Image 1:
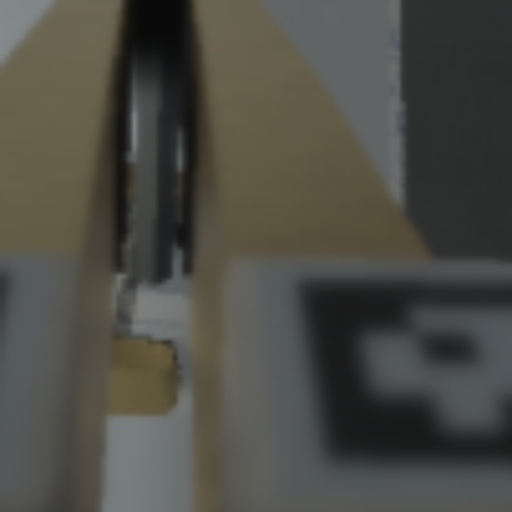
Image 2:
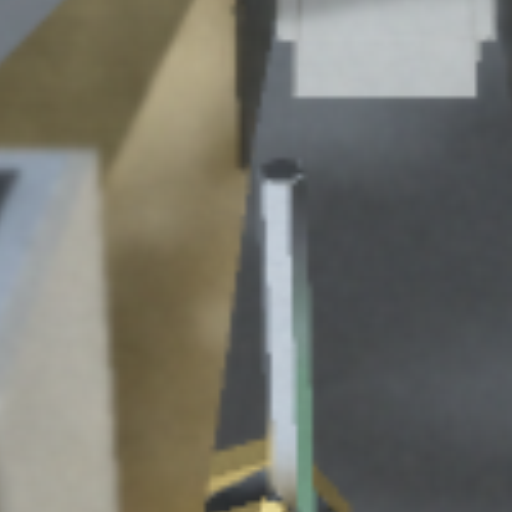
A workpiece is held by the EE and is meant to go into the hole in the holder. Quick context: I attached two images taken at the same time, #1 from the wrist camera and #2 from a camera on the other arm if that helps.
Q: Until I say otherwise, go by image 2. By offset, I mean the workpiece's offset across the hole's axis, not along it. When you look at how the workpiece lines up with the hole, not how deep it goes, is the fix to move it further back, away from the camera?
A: Yes

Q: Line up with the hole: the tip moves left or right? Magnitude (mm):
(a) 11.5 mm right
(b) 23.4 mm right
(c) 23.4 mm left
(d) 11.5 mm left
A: a

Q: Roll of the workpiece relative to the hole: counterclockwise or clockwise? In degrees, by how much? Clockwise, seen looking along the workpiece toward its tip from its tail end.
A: Can't tell exactly from this view: somewhere between 3.0 degrees clockwise and 27.0 degrees counterclockwise. I'd look again from closer, or from another side.
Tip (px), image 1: (153,269)
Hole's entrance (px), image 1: (195,237)
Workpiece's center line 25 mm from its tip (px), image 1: (155,169)
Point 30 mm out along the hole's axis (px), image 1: (196,119)
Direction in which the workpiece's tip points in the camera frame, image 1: [-0.02, 0.63, 0.78]
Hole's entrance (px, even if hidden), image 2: (385,58)
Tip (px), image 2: (281,170)
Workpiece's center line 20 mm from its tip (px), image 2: (285,317)
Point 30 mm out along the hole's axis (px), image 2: (386,287)
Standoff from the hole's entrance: 11.5 mm
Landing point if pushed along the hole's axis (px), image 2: (278,77)
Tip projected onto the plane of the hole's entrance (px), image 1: (154,309)

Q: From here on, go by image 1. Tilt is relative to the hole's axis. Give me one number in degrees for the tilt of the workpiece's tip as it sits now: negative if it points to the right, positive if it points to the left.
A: +1.7°

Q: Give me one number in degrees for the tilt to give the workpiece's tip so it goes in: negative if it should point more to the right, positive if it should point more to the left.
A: -1.7°
